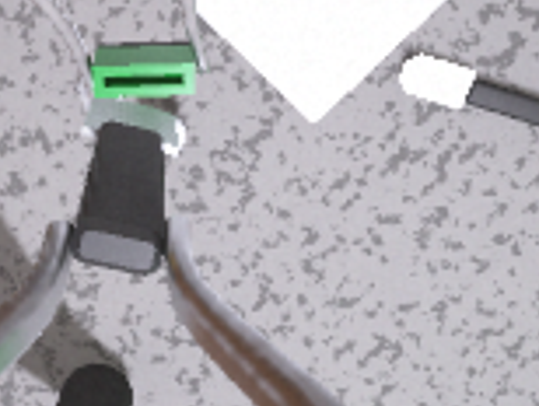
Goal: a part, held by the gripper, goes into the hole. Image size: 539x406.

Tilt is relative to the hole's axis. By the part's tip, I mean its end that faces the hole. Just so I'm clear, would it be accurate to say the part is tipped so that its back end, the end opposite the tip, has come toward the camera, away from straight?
Yes
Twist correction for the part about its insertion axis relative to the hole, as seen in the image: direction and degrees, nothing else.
counterclockwise 16°
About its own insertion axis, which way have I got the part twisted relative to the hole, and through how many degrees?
Clockwise, through 16 degrees.
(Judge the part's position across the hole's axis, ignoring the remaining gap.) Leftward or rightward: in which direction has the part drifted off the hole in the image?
Leftward
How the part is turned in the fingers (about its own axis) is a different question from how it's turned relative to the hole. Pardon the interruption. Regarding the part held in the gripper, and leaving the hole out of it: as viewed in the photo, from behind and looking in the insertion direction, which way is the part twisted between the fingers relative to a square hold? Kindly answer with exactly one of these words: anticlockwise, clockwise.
clockwise
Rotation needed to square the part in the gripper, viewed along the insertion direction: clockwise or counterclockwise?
Counterclockwise
